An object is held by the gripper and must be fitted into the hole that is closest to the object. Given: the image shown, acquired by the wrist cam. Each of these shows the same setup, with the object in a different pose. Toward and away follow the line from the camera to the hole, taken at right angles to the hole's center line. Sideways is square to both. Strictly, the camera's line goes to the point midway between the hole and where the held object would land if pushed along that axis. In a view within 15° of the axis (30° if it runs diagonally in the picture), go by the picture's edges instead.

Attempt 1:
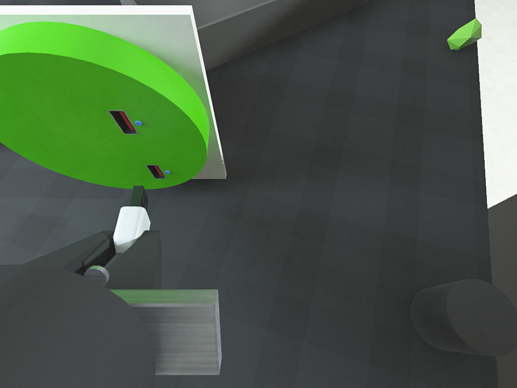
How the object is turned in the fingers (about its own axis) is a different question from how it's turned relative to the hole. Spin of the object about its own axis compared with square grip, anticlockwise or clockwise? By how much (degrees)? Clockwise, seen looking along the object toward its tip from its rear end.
clockwise, 8 degrees
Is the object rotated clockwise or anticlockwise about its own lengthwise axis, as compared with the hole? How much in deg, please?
clockwise, 8 degrees
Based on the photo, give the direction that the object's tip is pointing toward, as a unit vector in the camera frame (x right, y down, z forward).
[-0.06, -0.82, 0.57]
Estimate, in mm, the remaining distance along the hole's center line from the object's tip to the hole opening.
11.4 mm

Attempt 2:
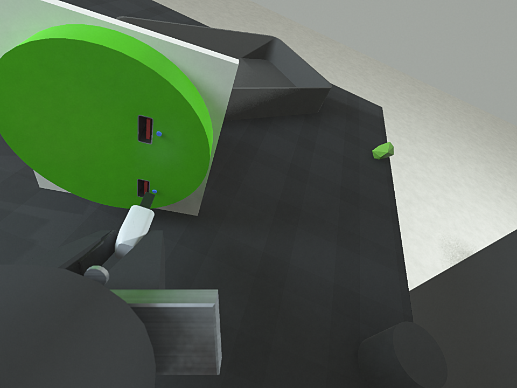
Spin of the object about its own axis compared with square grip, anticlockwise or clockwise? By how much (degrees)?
clockwise, 28 degrees
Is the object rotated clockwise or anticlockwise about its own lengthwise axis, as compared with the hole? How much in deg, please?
clockwise, 10 degrees
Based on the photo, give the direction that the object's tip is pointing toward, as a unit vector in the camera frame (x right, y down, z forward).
[-0.03, -0.62, 0.78]
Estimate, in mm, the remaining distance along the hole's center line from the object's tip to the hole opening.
5.6 mm

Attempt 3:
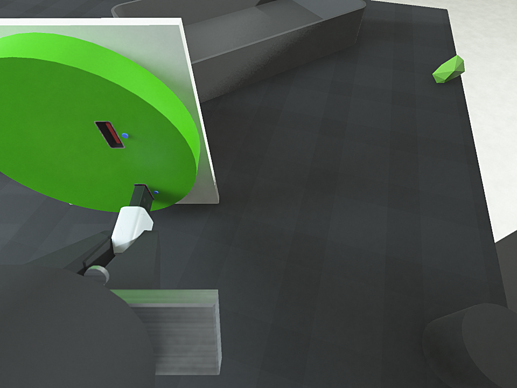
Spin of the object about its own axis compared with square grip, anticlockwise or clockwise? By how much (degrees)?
0 degrees
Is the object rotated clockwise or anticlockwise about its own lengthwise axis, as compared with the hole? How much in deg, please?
0 degrees
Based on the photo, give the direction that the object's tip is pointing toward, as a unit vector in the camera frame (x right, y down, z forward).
[0.00, -0.83, 0.56]
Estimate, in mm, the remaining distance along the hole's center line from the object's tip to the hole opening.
0.2 mm

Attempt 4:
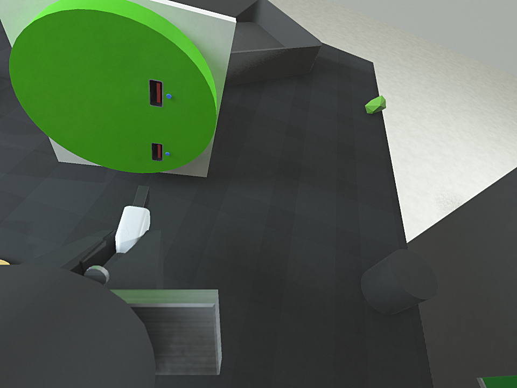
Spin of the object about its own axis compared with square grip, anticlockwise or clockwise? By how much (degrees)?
clockwise, 17 degrees
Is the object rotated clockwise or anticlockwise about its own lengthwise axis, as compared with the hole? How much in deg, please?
clockwise, 2 degrees
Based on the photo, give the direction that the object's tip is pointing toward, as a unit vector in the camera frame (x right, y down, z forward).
[0.00, -0.83, 0.56]
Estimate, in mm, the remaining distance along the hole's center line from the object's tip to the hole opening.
28.7 mm
